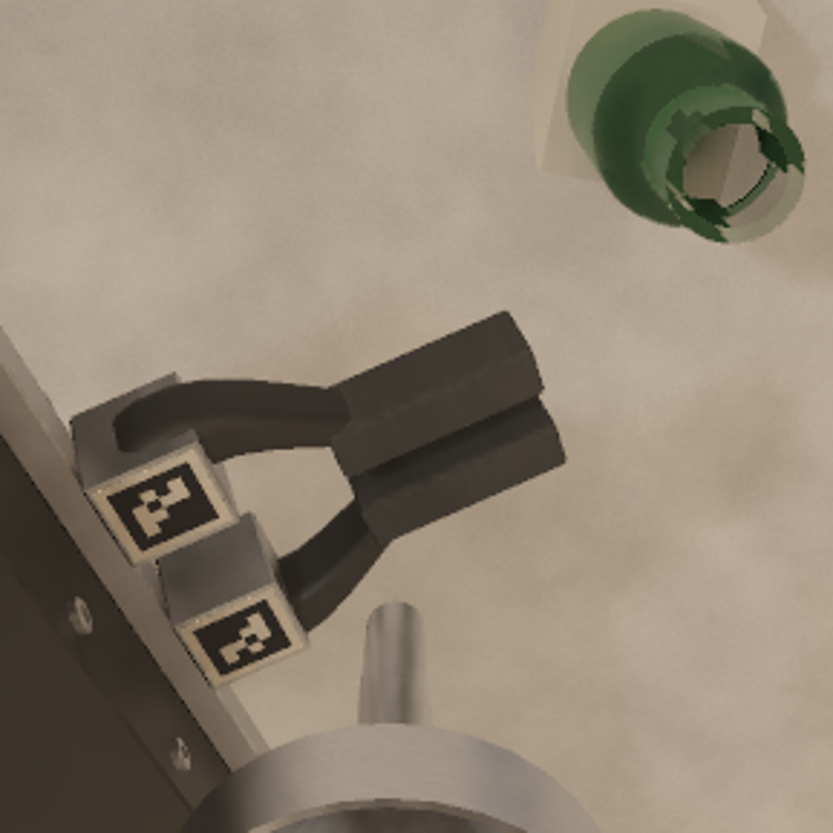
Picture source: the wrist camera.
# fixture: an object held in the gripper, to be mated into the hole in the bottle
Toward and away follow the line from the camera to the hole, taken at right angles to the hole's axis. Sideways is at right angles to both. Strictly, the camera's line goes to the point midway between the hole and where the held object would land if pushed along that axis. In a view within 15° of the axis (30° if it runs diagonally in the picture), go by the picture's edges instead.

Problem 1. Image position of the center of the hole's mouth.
(735, 176)
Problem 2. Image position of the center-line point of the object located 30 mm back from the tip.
(393, 778)
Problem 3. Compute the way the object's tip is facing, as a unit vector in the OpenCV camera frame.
[0.02, -0.32, 0.95]
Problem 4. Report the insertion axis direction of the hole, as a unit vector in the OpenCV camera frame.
[0.01, -0.32, 0.95]
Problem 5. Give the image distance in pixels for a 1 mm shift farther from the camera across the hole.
6.5
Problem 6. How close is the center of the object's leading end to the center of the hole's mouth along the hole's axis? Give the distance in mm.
60.1 mm
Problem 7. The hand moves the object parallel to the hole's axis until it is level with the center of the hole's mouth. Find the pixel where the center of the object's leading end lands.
(394, 435)
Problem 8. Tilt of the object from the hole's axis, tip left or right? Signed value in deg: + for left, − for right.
0
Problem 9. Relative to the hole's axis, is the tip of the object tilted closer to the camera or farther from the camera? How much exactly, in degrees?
0°
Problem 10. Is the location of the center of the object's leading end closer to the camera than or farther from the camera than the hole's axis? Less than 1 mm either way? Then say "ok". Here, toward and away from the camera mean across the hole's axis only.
Farther
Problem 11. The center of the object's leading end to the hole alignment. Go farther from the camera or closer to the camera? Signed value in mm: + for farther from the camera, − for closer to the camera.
-20.8
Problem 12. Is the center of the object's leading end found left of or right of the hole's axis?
Left
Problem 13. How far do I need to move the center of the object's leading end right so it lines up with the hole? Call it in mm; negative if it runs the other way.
62.5
